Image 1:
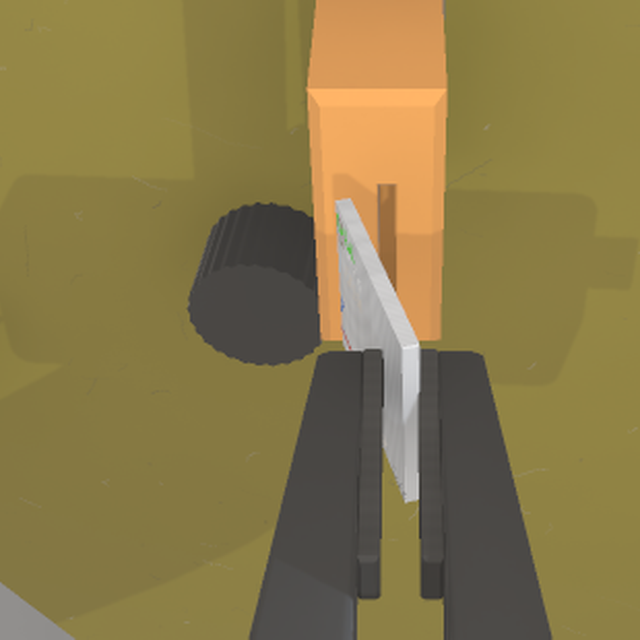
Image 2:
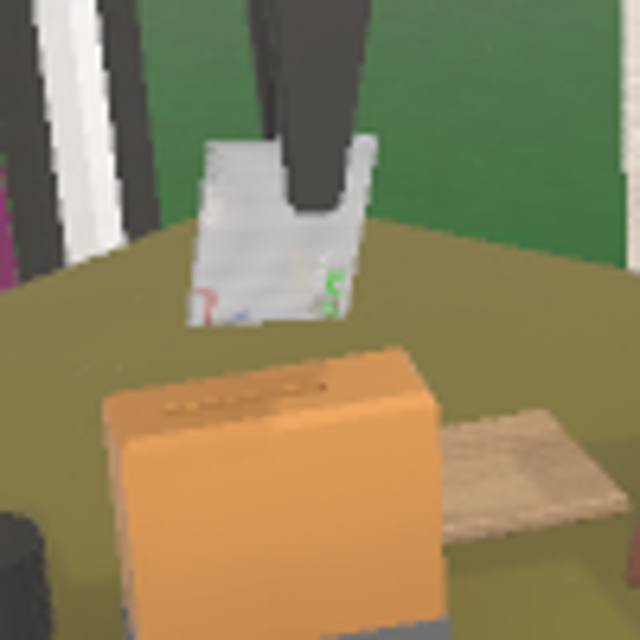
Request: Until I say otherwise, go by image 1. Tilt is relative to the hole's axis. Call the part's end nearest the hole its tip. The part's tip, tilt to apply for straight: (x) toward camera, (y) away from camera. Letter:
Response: x
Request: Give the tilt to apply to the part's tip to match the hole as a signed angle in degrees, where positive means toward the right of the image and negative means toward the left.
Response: +16°
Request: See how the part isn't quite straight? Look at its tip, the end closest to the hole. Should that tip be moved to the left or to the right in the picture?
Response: Right
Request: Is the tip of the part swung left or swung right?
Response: It's swung left.
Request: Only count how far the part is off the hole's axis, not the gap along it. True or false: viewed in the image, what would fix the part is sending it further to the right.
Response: True
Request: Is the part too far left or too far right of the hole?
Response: left
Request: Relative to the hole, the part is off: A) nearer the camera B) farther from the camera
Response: A
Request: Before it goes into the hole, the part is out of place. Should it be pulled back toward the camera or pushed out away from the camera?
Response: Pushed out
